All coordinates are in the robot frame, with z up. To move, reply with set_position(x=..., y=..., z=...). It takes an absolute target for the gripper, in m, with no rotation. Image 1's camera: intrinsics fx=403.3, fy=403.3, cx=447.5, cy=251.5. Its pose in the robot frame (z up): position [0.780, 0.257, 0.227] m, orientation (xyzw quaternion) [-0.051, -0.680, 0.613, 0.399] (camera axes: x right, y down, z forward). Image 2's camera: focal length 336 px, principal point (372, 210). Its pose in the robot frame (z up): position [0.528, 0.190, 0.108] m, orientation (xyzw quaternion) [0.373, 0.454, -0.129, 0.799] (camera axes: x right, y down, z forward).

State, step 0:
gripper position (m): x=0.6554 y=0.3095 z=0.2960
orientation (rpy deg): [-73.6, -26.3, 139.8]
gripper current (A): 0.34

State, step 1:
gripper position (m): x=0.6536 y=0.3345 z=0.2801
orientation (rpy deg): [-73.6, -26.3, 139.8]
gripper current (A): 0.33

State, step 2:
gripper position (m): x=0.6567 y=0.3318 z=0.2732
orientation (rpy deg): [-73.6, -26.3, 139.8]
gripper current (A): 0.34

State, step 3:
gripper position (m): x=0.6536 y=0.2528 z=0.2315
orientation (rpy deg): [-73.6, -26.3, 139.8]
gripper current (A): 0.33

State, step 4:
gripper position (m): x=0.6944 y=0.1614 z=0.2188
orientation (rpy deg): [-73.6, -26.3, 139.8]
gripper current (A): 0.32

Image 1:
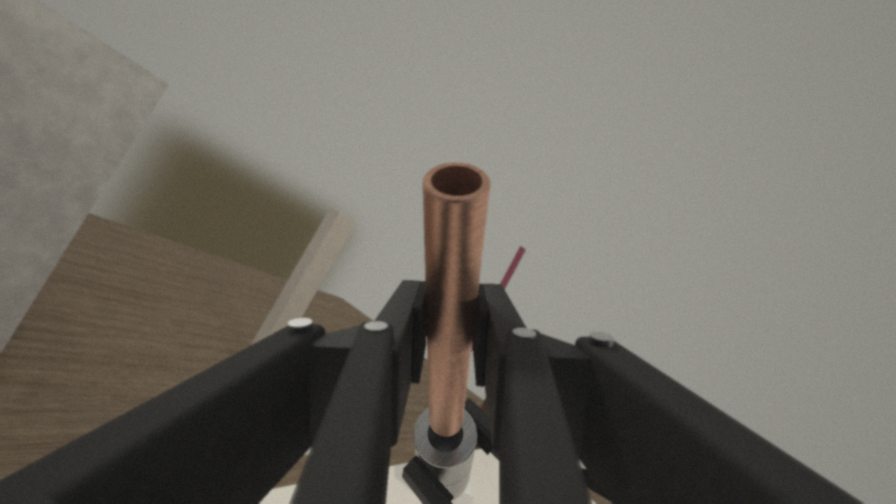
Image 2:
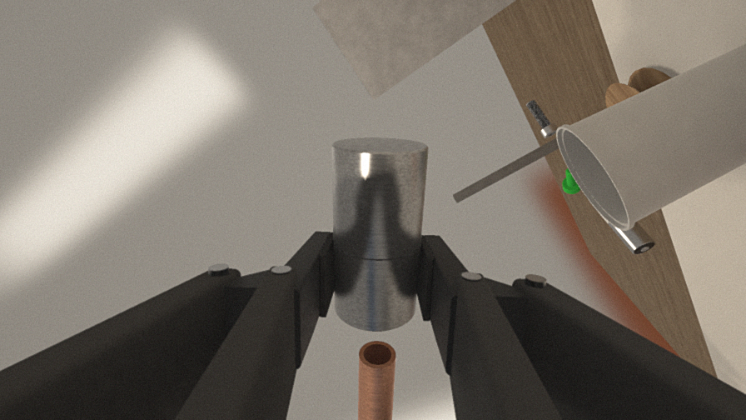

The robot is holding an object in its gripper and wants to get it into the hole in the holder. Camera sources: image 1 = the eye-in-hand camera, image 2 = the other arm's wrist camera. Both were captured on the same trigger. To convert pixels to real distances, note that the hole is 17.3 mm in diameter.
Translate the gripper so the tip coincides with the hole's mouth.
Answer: set_position(x=0.6786, y=0.1511, z=0.2077)
